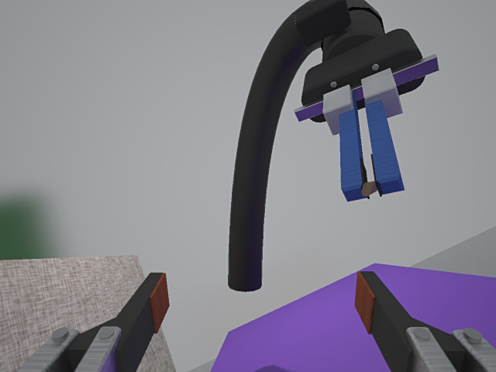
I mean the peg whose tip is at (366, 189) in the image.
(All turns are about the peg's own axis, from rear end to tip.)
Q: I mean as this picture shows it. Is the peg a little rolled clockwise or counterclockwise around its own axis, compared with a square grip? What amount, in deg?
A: 30 deg clockwise

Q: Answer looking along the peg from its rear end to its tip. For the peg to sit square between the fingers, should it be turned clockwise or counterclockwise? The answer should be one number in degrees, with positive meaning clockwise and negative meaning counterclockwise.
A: 30
